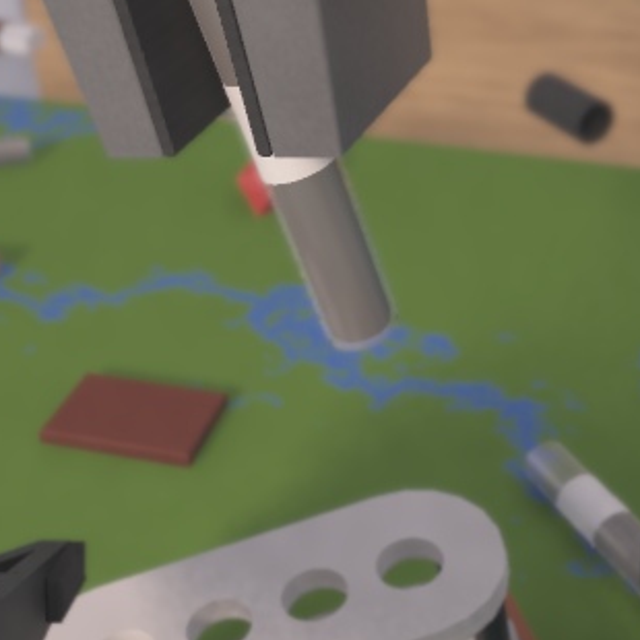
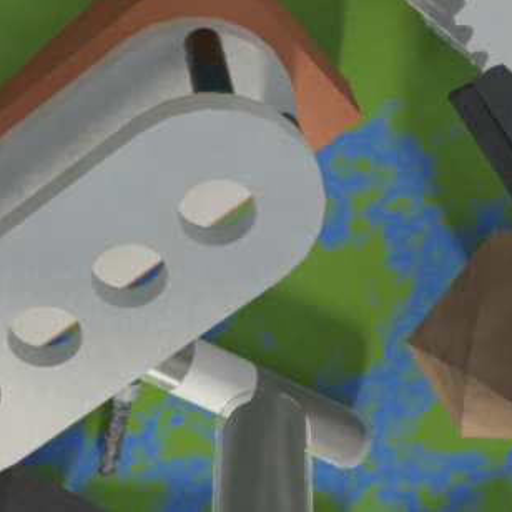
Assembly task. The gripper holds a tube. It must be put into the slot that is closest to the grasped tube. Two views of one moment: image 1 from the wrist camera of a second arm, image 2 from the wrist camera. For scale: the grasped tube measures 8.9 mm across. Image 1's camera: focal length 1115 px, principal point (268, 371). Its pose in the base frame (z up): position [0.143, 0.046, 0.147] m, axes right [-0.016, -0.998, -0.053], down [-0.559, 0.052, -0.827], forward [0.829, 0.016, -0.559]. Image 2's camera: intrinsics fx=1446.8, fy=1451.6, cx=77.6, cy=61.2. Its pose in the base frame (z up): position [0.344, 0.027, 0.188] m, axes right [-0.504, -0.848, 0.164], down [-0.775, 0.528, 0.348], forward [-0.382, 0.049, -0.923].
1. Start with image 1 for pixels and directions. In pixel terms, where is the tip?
(364, 331)
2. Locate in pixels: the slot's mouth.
(409, 562)
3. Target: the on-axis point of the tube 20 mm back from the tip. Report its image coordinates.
(307, 184)
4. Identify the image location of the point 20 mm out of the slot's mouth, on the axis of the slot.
(384, 455)
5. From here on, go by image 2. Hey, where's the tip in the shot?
(263, 421)
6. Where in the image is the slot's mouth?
(217, 213)
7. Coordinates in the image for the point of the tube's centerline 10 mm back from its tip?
(262, 498)
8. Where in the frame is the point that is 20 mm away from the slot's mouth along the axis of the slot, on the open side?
(238, 317)
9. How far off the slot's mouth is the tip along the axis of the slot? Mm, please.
38.3 mm
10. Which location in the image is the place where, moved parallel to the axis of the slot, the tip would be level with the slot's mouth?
(218, 200)
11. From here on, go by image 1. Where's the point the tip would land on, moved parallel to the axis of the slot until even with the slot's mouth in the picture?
(414, 553)
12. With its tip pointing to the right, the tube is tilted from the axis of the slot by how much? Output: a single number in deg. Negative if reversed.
7
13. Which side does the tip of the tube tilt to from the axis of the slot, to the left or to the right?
right
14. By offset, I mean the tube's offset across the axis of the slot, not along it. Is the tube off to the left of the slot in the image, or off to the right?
It's off to the right.
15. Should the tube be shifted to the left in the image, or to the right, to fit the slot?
It should be shifted to the left.
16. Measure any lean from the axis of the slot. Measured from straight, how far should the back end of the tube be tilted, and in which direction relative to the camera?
4°, toward the camera
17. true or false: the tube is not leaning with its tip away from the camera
true
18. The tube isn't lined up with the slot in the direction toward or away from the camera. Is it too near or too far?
Too far
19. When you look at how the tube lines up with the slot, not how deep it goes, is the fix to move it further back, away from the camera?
No
